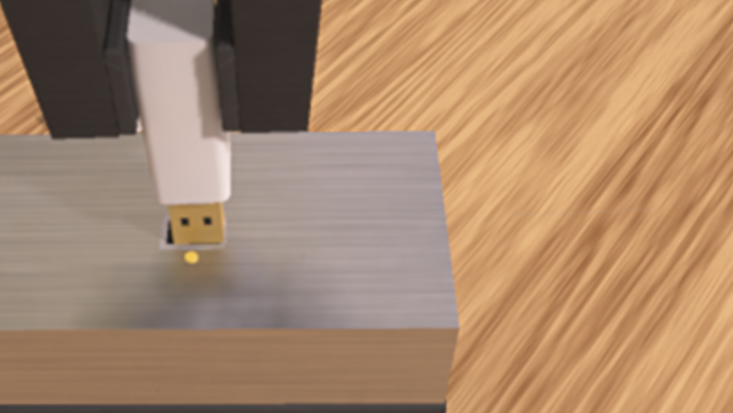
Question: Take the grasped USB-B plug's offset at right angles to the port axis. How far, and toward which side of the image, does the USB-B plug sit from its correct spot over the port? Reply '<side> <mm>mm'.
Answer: right 0.9mm
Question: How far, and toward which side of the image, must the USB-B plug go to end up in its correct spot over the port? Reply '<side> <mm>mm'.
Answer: left 0.9mm
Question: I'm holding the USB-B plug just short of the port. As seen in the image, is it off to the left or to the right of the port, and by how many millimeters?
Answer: To the right, 0.9 mm
